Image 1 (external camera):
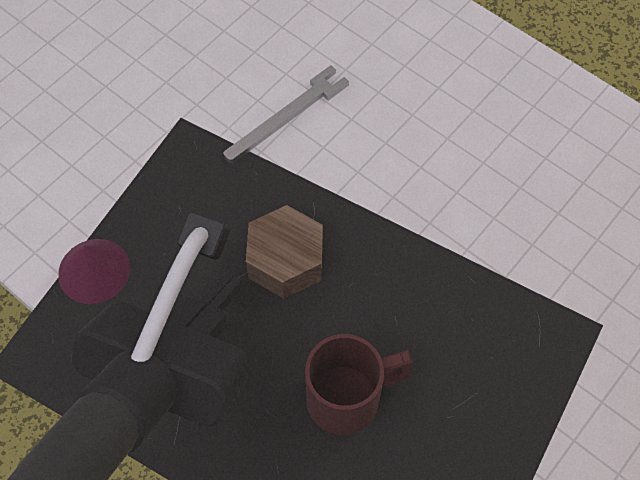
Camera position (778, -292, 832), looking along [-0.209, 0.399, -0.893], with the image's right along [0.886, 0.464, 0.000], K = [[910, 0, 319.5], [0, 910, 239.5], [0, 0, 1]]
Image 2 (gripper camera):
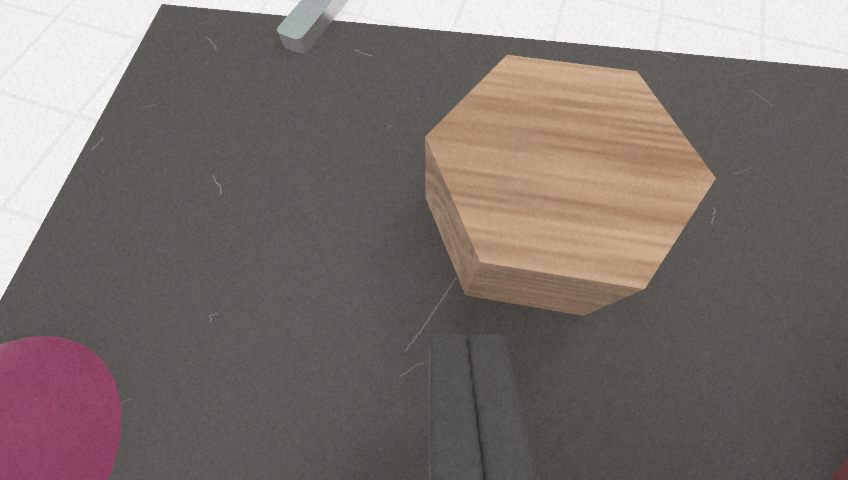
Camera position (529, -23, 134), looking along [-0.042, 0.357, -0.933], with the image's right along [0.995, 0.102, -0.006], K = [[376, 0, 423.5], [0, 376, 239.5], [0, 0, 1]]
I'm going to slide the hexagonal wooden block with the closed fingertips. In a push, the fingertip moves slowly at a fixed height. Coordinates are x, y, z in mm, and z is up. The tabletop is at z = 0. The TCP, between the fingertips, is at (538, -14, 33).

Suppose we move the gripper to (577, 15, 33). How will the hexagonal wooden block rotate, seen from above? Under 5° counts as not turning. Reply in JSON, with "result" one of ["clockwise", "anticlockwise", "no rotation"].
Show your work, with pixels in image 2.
The push goes from (465, 351) to (609, 257).
In image 2, it goes mostly right.
The center of mass is at (546, 189). Projected to the push's height, it's at (559, 168).
The push's line passes below the center of mass.
Pushing right, below the center of mass, turns it counterclockwise.
Answer: {"result": "anticlockwise"}
